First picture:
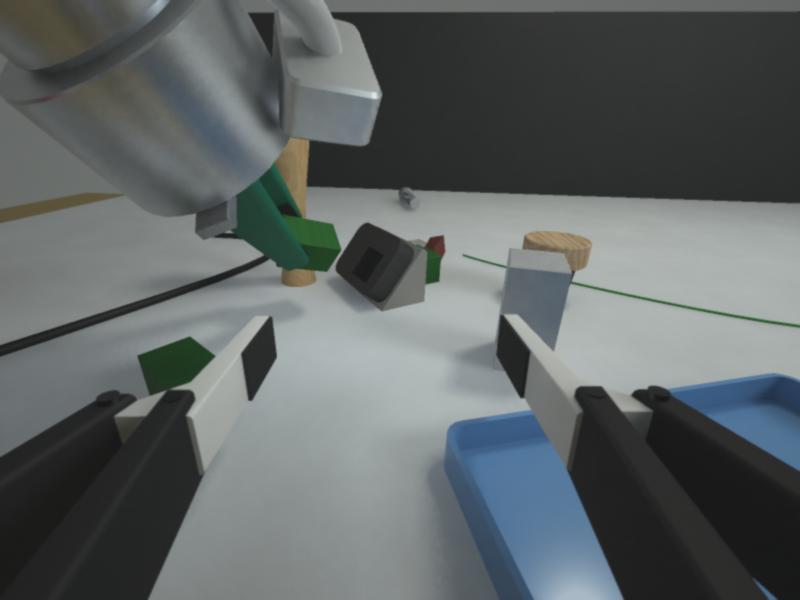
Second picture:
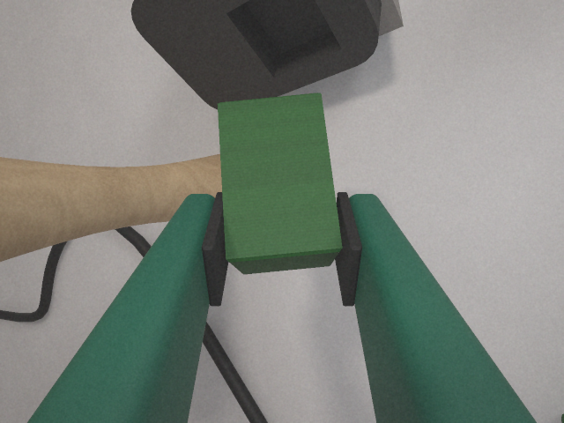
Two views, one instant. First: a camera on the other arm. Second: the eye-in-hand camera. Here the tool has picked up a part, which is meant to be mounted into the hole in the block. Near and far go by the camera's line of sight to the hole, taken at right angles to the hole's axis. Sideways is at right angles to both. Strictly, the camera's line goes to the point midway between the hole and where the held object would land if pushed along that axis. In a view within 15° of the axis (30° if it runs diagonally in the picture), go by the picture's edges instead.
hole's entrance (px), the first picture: (367, 264)
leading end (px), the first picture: (330, 248)
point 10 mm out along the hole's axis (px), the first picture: (356, 257)
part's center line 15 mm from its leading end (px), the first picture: (310, 245)
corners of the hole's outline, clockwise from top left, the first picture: (368, 246), (383, 255), (365, 283), (351, 272)
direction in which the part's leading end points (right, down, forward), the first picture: [0.79, 0.04, 0.61]
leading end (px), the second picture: (272, 121)
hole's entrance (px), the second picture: (284, 31)
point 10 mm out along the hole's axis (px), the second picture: (278, 54)
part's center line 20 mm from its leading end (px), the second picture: (279, 197)
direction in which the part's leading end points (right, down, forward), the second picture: [-0.09, -0.96, 0.27]
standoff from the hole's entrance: 31.0 mm
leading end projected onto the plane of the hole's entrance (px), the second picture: (292, 43)
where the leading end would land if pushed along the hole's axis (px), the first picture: (363, 269)
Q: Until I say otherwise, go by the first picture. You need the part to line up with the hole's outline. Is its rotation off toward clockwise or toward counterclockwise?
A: It's off toward clockwise.
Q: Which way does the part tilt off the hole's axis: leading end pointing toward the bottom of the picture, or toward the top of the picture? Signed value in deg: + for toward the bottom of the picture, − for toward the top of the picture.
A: -22
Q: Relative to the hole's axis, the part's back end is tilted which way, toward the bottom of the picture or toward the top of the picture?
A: down
